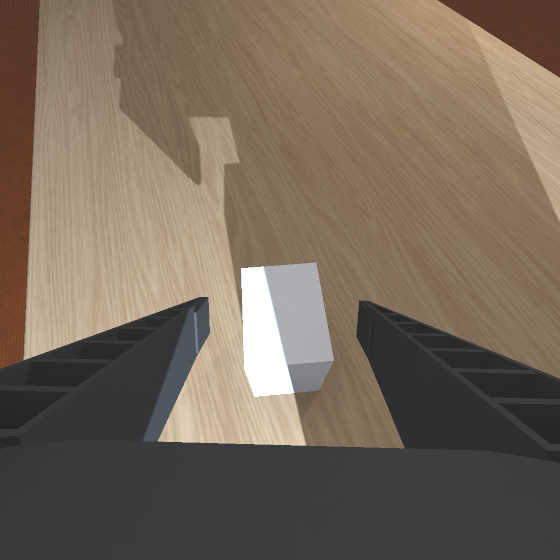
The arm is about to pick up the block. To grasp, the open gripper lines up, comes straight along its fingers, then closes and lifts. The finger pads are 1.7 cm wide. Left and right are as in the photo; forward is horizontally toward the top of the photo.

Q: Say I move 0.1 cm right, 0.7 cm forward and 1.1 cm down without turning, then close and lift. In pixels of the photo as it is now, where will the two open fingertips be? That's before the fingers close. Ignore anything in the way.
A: (217, 312) and (352, 315)

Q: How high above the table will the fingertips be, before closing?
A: 6.6 cm

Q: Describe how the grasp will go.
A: It's held firmly, and lifts cleanly.

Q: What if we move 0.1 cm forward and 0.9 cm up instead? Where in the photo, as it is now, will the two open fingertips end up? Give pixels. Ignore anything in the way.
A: (205, 304) and (362, 308)

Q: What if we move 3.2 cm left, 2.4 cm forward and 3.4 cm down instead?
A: (169, 302) and (283, 304)

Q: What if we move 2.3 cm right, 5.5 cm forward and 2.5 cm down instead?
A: (266, 250) and (375, 252)
